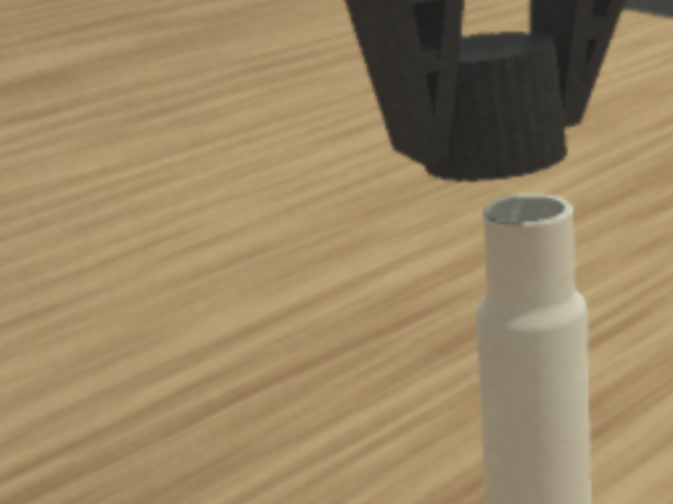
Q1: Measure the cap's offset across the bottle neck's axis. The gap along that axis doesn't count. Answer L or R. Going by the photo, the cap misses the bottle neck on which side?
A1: L
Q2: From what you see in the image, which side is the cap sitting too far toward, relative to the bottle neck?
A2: The left
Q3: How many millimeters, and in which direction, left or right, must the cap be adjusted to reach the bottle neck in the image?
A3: 4 mm, right
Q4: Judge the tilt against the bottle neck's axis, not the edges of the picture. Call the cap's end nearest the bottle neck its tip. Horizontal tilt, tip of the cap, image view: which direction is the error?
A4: Right
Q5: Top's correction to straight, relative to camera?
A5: 4° toward the camera.
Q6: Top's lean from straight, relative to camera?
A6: 4° away from the camera.
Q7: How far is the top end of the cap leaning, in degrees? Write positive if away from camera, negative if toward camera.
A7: +4°
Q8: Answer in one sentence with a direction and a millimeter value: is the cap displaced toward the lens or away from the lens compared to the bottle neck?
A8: It is displaced 3 mm toward the lens.
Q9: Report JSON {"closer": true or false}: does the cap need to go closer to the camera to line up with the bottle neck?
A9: {"closer": false}
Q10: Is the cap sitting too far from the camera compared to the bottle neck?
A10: No
